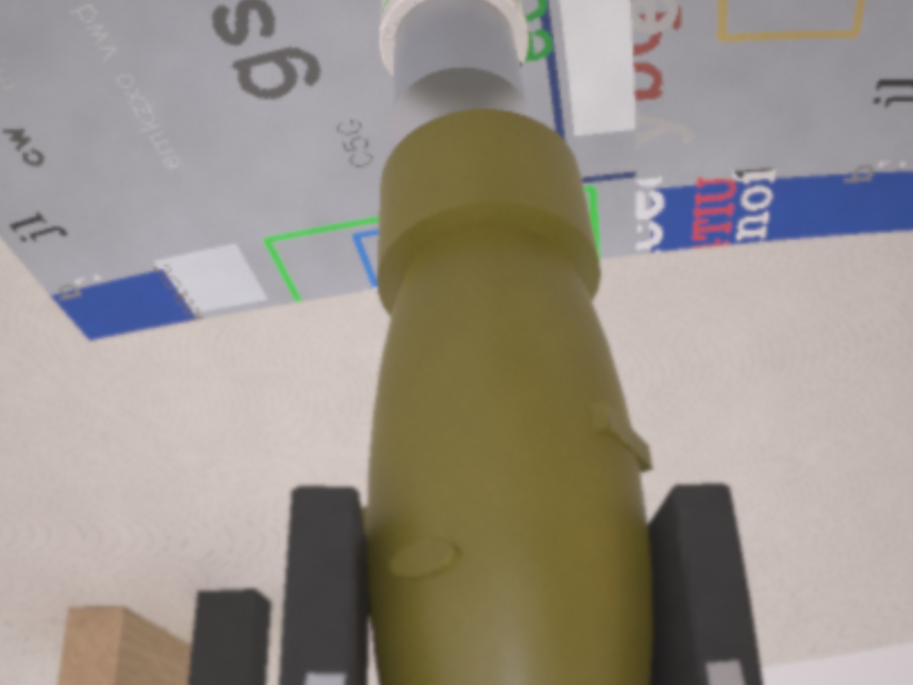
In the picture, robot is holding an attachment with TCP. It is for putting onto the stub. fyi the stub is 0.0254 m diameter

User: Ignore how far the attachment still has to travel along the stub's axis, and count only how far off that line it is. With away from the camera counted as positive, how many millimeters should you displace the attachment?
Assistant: 2.5 mm

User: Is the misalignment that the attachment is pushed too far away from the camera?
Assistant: No

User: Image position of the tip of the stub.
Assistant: [461, 124]

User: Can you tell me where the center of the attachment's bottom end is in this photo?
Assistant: [480, 188]

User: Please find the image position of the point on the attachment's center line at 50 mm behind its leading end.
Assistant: [502, 462]

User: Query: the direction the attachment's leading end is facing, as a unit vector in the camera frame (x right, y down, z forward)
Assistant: [0.00, -0.86, 0.51]

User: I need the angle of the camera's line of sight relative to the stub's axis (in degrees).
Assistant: 37°

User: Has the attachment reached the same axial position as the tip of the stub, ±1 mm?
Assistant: no

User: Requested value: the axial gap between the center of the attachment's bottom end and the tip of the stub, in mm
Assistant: 21.2 mm

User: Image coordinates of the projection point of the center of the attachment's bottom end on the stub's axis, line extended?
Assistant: [466, 200]

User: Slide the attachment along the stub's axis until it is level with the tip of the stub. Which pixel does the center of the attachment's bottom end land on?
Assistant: [473, 112]
